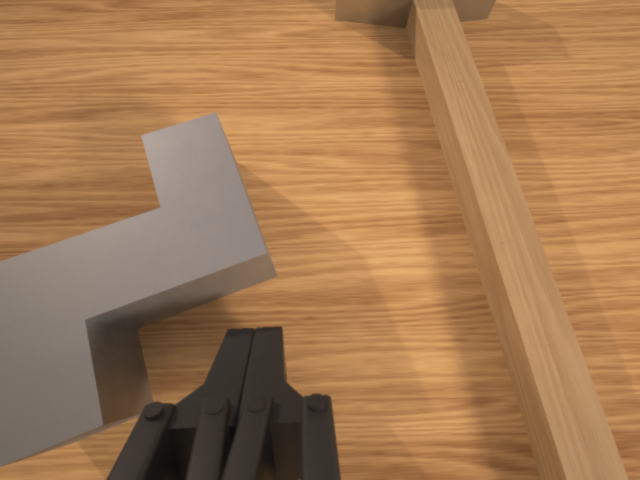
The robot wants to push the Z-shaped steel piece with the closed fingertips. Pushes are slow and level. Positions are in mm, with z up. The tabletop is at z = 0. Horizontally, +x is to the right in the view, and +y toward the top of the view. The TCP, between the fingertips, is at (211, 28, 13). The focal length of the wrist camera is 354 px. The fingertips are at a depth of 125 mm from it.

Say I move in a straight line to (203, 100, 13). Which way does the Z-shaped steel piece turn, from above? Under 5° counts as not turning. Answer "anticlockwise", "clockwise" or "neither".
anticlockwise

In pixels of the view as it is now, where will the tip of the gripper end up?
(248, 172)

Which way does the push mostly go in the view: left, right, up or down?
up

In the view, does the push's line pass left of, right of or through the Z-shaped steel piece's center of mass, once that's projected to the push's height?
Right of it
